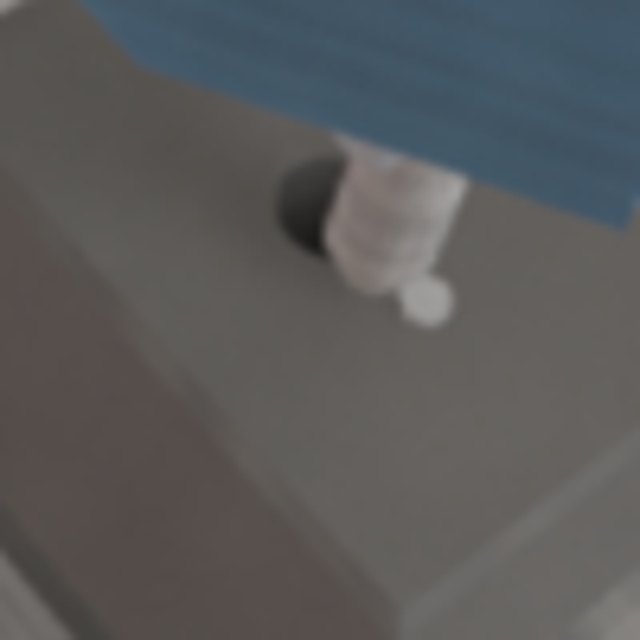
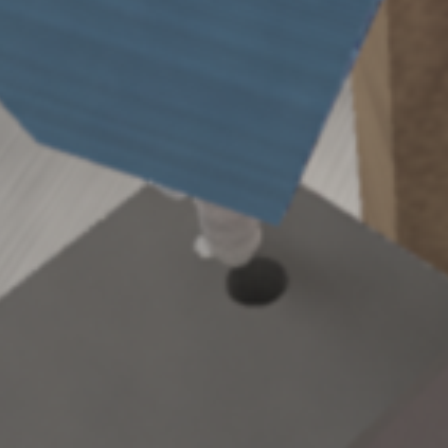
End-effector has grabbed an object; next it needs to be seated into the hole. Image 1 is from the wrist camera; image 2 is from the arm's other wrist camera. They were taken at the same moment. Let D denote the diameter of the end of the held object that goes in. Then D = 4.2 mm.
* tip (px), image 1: [371, 268]
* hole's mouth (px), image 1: [334, 208]
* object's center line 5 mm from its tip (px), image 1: [399, 193]
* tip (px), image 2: [236, 254]
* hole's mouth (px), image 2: [256, 281]
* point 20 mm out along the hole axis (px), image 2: [223, 85]
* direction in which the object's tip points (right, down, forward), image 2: [0.15, 0.68, 0.72]
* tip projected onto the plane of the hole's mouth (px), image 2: [236, 255]
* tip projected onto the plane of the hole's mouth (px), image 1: [370, 271]
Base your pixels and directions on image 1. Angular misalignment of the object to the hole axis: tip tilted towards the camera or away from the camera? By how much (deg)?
towards, 1.6°
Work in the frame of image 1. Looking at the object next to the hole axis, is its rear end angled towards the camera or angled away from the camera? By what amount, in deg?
away, 1.6°
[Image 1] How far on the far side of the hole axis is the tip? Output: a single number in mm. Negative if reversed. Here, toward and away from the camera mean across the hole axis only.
-2.2
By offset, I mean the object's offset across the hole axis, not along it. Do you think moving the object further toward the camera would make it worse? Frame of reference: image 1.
Yes
